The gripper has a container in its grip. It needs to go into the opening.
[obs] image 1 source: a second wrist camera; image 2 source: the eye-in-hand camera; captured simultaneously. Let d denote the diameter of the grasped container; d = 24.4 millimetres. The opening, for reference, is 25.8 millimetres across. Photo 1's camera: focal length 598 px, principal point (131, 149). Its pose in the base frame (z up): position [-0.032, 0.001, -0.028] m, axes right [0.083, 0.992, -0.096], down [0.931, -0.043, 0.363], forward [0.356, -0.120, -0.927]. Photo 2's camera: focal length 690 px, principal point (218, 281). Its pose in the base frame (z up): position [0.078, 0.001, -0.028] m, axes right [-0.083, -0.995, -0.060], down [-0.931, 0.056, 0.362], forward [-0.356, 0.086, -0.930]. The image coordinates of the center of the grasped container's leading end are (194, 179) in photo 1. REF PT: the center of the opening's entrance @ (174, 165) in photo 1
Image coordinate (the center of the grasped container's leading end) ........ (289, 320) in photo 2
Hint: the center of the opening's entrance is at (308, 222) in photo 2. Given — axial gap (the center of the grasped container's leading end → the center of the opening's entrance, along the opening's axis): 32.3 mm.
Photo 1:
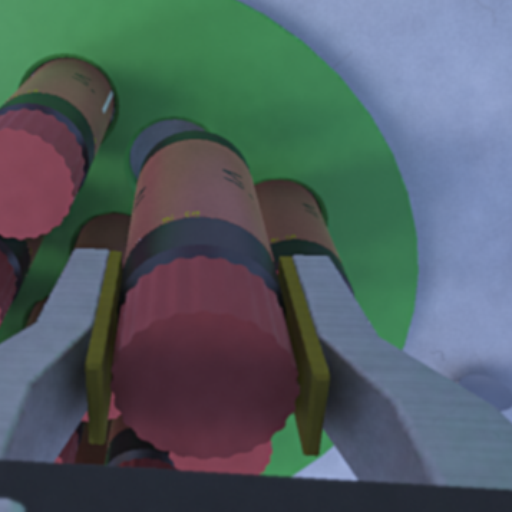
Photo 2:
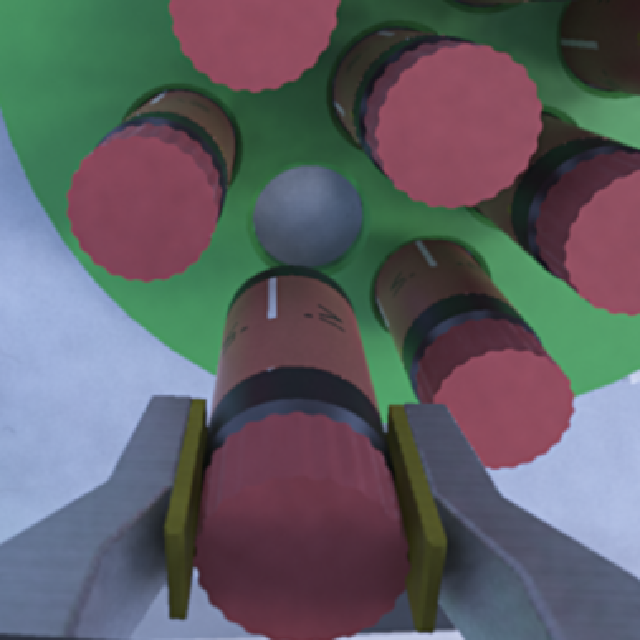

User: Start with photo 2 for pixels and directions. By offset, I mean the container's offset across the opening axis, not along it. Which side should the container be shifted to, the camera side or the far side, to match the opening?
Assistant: The camera side, 9.3 mm.

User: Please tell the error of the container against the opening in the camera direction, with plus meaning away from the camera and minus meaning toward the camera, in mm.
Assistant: +9.3 mm

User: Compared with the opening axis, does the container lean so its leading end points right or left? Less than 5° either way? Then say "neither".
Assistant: neither

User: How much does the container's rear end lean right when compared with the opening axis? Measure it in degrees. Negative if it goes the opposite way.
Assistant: -1

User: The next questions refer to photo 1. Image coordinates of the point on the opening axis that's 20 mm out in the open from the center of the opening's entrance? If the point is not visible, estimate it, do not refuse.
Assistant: (171, 196)

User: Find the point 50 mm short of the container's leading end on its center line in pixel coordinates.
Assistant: (200, 321)

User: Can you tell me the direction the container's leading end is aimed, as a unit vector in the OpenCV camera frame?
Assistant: [0.08, -0.36, 0.93]

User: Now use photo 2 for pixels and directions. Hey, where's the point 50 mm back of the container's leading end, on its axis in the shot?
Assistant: (297, 486)

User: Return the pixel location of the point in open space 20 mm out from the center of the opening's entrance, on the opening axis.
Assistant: (314, 250)

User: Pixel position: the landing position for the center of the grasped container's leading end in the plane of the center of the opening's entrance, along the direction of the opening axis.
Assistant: (284, 264)

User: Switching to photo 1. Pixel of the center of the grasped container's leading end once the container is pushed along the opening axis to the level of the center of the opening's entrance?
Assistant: (194, 130)
